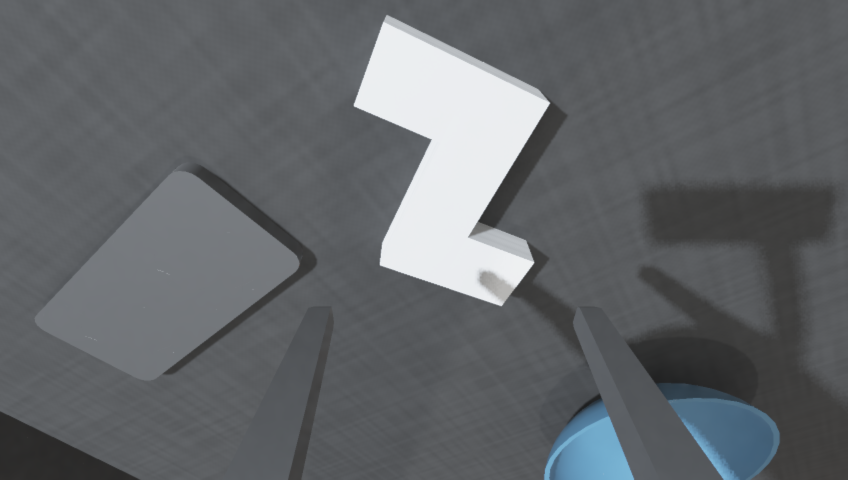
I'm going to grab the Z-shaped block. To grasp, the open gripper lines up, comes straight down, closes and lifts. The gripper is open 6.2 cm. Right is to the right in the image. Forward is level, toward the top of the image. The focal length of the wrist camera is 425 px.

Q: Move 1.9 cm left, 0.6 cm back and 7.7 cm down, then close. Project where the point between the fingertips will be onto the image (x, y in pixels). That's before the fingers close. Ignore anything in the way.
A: (393, 192)

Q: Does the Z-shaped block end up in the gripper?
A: No
